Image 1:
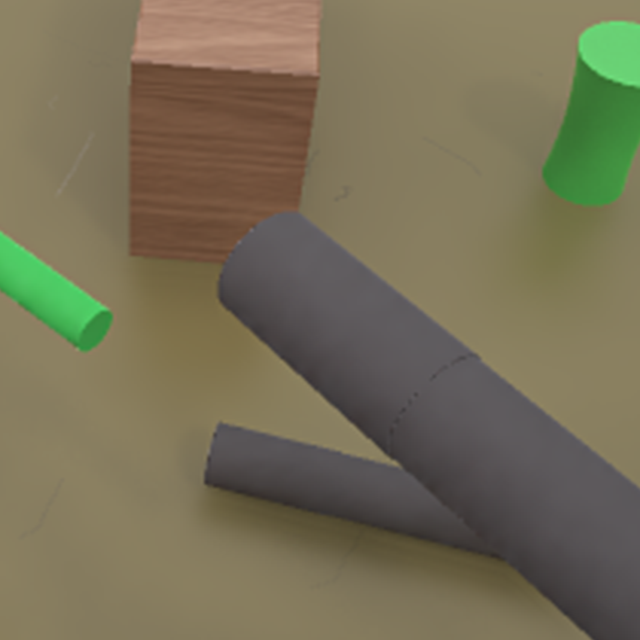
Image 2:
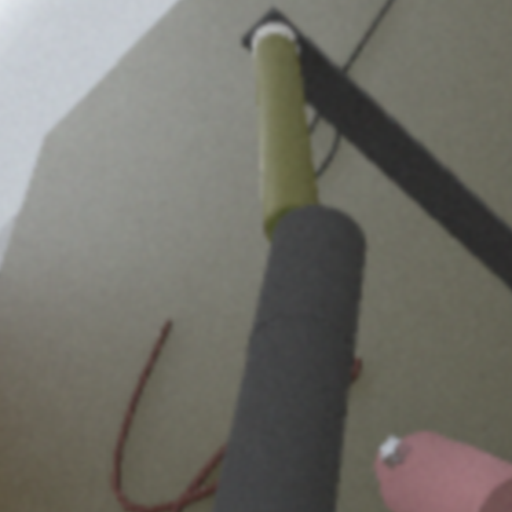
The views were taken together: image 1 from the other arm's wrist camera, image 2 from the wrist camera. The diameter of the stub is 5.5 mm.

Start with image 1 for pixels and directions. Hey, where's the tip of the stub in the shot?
[95, 330]
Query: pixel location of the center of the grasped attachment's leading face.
[262, 260]
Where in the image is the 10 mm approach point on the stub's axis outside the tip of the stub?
[163, 380]
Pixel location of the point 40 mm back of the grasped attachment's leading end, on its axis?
[570, 524]
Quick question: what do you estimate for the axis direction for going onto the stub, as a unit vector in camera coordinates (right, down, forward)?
[-0.73, -0.51, 0.45]
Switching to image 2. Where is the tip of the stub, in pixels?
[301, 306]
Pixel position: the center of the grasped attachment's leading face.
[319, 244]
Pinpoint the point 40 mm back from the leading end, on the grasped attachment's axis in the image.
[284, 448]
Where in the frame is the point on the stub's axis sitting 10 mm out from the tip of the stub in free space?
[305, 342]
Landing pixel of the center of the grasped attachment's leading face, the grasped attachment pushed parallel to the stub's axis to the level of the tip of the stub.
[313, 204]
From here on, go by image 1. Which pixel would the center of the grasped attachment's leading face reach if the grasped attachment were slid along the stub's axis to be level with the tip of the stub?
[175, 204]
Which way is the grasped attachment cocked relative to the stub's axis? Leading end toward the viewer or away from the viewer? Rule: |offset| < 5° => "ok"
Away
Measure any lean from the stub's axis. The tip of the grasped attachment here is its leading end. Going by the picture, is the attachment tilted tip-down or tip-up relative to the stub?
tip-up
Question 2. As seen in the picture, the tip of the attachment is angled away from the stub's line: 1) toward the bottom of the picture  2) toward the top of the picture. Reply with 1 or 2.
2
